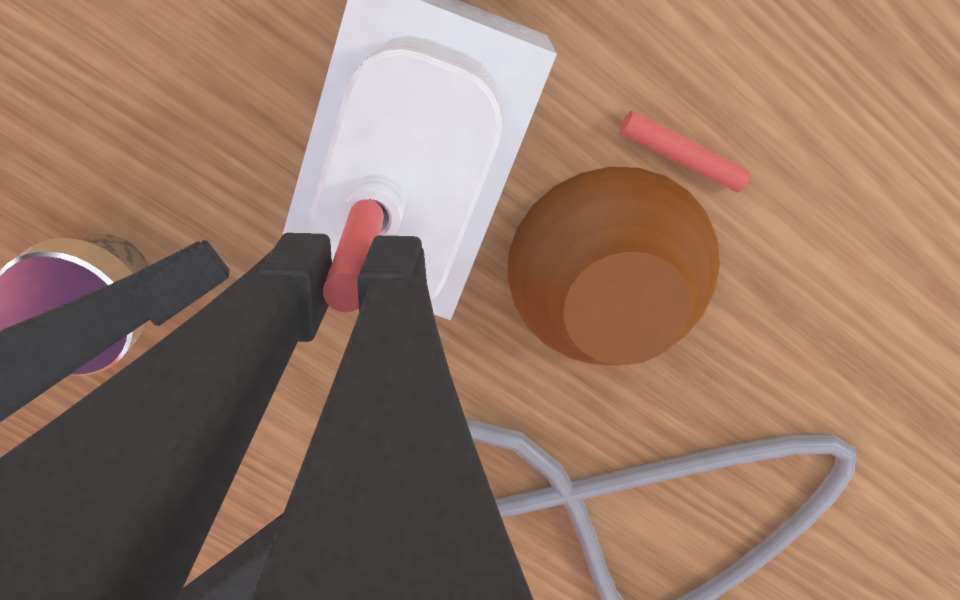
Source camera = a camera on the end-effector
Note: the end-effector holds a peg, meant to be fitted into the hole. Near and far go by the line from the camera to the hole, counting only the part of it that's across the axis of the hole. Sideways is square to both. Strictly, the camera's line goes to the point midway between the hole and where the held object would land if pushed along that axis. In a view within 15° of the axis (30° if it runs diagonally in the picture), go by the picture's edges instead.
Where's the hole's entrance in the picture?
[371, 218]

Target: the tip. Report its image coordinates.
[366, 215]

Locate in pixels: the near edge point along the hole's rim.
[377, 203]

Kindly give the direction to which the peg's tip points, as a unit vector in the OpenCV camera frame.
[-0.04, -0.42, 0.91]

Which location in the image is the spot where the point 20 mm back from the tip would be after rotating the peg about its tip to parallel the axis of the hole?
[351, 252]

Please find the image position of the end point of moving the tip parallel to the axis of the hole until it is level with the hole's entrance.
[367, 213]

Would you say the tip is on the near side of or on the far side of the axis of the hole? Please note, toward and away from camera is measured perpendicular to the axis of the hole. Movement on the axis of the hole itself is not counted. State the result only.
Near side

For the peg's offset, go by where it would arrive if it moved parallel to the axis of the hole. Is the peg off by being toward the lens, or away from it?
Toward the lens, 0.7 mm.

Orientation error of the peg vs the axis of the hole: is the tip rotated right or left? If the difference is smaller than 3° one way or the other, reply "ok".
ok

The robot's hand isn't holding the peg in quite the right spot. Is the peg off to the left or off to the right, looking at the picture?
It's off to the left.

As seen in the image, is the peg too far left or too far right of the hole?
Too far left

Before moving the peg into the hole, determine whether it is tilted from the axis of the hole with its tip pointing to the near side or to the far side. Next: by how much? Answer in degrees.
Far side, 2°
